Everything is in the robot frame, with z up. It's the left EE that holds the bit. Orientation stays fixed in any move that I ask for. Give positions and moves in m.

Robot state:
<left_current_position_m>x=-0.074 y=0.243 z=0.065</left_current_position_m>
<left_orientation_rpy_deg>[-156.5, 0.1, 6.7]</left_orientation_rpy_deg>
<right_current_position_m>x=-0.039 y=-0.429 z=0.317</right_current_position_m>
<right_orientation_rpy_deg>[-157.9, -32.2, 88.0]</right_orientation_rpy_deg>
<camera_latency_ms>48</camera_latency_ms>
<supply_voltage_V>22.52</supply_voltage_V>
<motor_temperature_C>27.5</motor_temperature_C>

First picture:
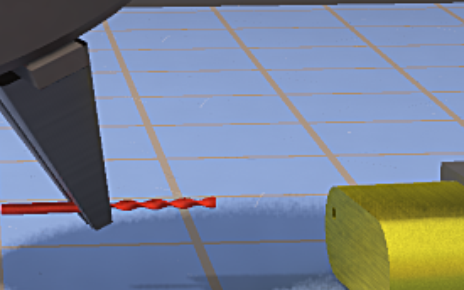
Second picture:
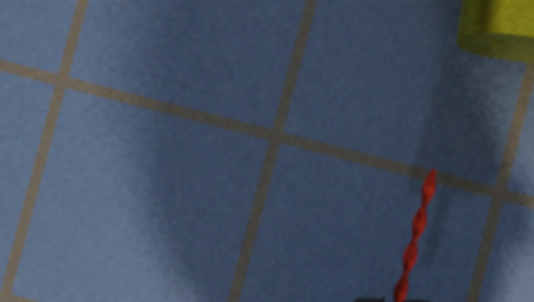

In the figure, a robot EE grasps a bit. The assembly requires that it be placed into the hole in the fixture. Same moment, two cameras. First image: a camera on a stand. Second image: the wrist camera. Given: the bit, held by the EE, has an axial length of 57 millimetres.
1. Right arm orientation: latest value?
[-157.9, -32.2, 88.0]
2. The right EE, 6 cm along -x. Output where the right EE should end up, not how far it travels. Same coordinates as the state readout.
x=-0.099 y=-0.429 z=0.317
